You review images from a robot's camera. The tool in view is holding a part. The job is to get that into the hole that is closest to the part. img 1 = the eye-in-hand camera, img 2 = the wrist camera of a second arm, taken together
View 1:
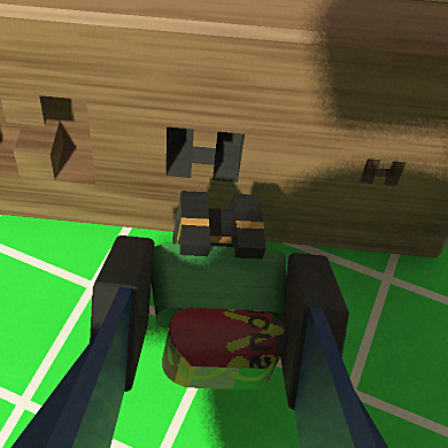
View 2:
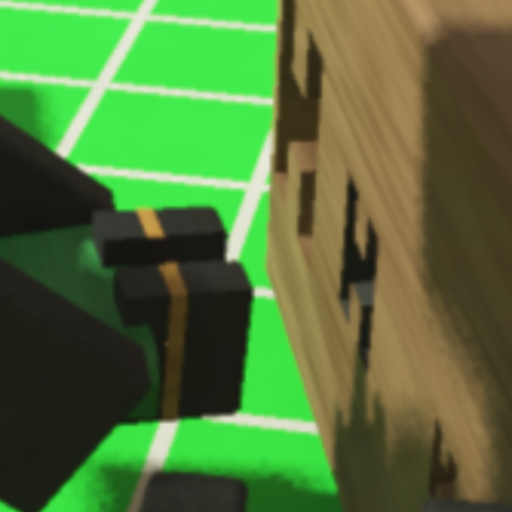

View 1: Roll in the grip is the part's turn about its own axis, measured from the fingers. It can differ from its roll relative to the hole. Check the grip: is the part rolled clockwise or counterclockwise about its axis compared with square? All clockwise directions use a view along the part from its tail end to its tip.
Clockwise
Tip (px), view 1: (214, 215)
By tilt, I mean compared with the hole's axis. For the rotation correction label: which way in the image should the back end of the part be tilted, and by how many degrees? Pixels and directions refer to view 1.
Left, 7°
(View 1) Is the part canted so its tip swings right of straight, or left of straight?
Left
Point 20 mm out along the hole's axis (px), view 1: (196, 216)
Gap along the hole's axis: 18 mm
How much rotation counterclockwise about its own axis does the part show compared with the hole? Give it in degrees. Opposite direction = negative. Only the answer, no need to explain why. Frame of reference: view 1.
-5
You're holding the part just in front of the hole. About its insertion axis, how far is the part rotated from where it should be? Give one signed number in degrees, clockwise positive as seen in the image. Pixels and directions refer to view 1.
+5°
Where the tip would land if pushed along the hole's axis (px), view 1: (219, 162)
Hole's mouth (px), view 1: (203, 155)
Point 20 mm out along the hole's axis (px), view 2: (207, 278)
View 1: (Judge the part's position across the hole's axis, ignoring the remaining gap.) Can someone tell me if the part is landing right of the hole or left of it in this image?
It's landing right of it.
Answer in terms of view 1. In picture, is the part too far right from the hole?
Yes
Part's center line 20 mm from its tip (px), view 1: (218, 282)
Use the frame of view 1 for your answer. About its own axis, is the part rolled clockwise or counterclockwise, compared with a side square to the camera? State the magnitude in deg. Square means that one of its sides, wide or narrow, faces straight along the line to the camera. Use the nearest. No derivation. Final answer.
11 deg clockwise
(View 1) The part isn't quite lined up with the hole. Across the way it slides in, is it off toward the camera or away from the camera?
away
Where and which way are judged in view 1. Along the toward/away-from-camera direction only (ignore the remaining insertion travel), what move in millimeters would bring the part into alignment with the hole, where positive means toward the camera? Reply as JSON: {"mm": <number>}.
{"mm": 2}
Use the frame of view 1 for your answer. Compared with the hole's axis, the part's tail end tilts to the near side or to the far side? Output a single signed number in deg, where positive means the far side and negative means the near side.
-2
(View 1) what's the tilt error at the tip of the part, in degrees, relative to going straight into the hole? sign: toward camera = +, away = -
-2°
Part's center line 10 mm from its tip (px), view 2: (154, 314)
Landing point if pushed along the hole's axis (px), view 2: (363, 302)
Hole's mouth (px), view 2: (357, 271)
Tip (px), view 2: (229, 308)
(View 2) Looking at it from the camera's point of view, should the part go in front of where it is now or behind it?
behind
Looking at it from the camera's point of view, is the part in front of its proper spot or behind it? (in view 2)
front
